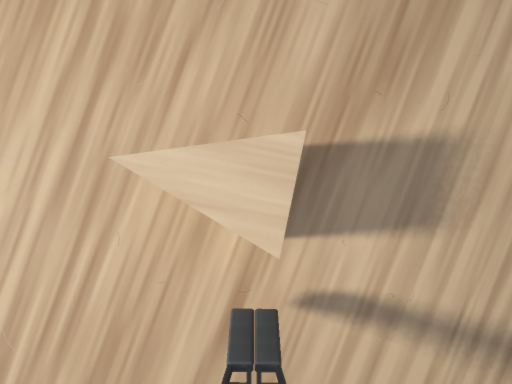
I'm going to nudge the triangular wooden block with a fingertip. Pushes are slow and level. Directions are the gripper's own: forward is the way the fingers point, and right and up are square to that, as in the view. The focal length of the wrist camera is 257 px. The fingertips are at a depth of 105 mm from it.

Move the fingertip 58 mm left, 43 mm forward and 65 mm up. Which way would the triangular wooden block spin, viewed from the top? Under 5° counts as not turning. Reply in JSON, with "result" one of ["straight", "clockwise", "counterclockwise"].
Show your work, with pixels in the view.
The push goes from [254, 313] to [110, 120].
In the view, it goes mostly up.
The center of mass is at [235, 183].
The push's line passes left of the center of mass.
Pushing up, left of the center of mass, turns it clockwise.
Answer: {"result": "clockwise"}
